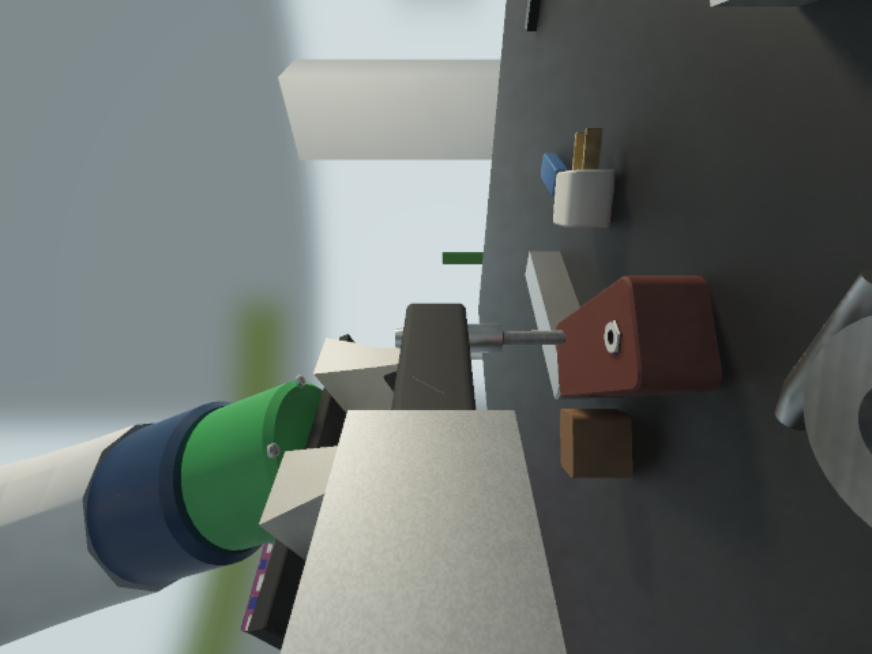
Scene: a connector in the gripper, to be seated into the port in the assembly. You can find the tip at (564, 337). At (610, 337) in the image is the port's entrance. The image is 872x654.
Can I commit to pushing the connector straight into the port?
Yes. It's lined up and straight, so push it straight in.
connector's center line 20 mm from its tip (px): (493, 337)
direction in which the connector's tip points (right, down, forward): [1.00, 0.00, 0.00]
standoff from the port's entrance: 13.2 mm
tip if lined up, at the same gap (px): (564, 337)
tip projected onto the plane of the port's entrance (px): (610, 337)
